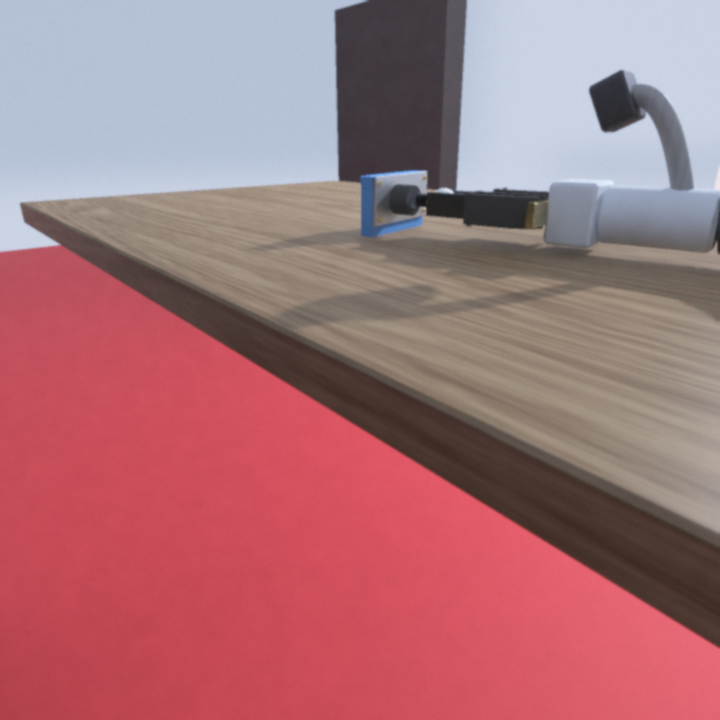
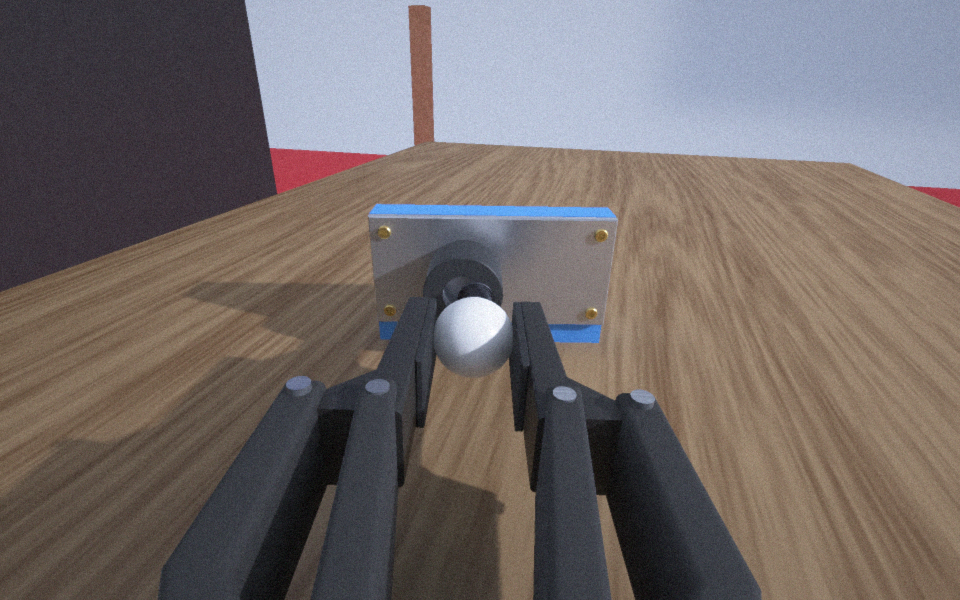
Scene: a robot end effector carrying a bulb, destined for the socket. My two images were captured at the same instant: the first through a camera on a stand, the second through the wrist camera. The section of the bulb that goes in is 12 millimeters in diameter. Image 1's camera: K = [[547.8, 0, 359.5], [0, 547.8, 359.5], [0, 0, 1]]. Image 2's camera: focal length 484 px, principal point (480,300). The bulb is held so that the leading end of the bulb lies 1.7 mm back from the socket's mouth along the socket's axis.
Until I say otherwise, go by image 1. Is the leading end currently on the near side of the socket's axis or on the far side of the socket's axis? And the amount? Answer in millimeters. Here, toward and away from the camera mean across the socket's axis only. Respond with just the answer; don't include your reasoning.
4.2 mm to the far side

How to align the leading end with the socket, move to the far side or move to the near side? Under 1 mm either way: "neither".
near side
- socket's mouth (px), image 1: (413,200)
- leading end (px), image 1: (418,200)
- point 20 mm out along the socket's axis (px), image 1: (433,201)
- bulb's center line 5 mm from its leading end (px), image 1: (422,200)
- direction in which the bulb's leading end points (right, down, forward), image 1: [-0.80, -0.23, 0.56]
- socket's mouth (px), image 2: (463,295)
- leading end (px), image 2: (475,297)
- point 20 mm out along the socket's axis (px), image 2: (460,324)
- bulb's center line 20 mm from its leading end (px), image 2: (474,327)
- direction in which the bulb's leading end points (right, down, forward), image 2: [0.02, -0.44, 0.90]
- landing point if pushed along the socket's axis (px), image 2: (475,295)
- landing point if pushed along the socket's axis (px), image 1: (416,199)
